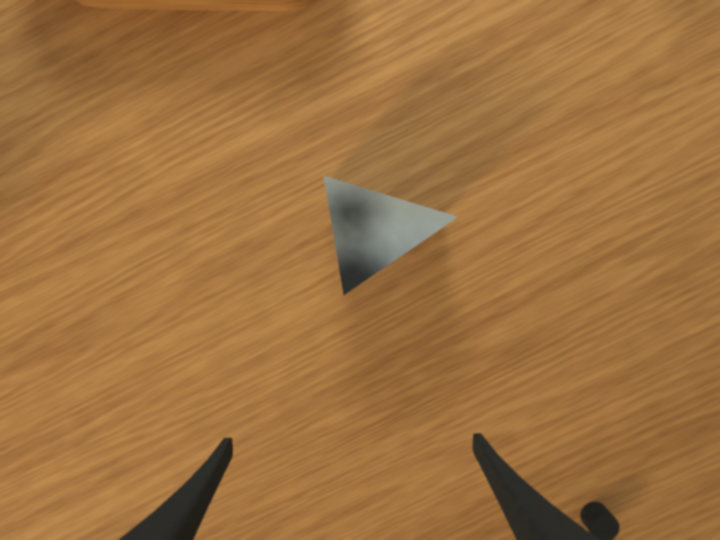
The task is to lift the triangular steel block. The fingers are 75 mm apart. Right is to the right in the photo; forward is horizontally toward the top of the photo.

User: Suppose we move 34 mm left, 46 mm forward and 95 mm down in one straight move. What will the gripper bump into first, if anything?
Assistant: The triangular steel block
